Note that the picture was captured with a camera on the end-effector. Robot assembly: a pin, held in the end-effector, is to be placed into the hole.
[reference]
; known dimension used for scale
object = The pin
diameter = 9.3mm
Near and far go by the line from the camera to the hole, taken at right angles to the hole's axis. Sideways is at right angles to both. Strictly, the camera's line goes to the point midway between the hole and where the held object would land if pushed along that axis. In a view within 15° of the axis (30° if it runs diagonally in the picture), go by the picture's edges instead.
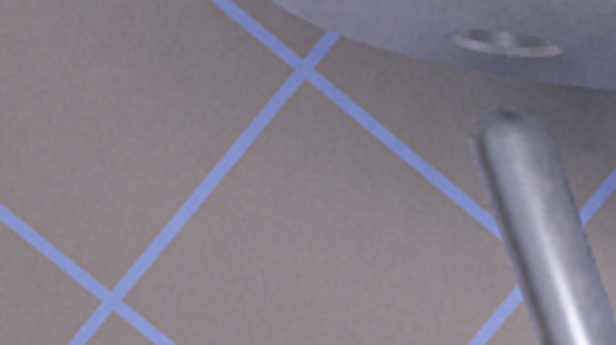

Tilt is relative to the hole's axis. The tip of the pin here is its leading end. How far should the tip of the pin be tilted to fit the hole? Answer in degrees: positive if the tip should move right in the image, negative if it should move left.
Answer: +19°
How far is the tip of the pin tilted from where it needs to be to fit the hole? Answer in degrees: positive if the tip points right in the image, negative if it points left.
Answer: -19°
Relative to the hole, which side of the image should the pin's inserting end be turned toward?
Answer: Right
